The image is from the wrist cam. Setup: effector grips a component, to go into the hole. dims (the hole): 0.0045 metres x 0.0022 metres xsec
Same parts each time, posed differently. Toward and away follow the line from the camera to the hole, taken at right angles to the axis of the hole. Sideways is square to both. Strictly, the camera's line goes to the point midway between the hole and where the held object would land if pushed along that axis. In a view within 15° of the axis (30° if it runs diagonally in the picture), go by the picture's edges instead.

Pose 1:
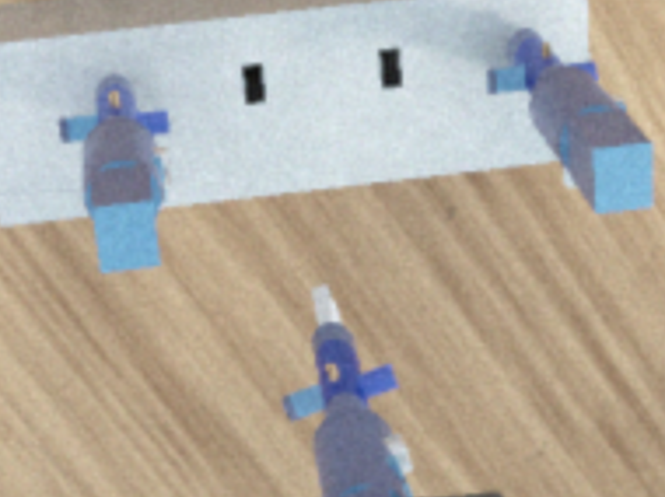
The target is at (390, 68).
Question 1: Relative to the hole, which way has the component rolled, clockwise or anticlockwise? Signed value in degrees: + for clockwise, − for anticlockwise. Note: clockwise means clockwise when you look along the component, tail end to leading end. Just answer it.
-17
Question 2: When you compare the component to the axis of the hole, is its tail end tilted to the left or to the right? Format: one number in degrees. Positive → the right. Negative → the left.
-3
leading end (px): (325, 300)
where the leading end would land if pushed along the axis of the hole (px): (311, 256)
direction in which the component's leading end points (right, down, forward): [-0.09, -0.45, 0.89]

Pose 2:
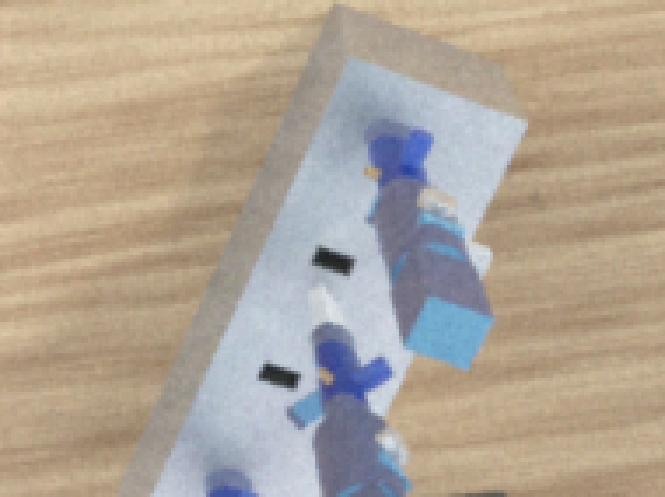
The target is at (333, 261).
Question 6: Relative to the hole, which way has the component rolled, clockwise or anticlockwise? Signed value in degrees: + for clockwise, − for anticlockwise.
+33
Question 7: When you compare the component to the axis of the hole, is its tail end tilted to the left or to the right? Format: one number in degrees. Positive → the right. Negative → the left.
0
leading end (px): (324, 300)
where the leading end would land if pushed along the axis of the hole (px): (322, 291)
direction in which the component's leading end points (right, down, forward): [-0.09, -0.45, 0.89]

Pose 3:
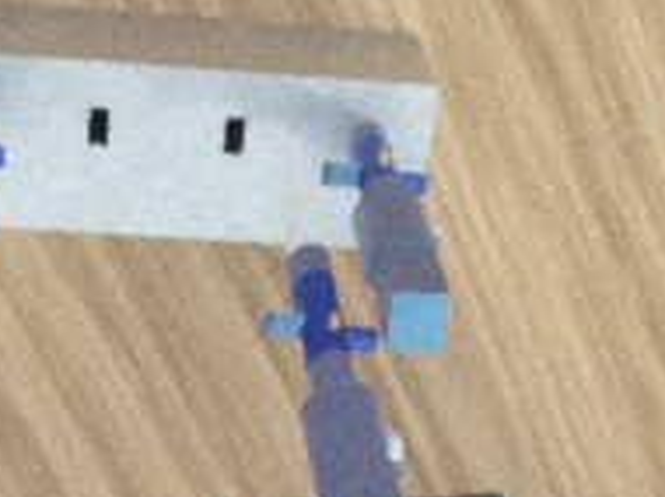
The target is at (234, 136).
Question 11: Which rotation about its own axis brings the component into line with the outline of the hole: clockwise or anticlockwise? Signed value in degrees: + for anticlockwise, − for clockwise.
+8
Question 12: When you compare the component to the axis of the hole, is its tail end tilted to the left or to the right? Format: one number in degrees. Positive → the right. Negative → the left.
+2
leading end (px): (291, 196)
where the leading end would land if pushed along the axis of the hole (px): (278, 123)
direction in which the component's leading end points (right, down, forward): [-0.16, -0.70, 0.70]
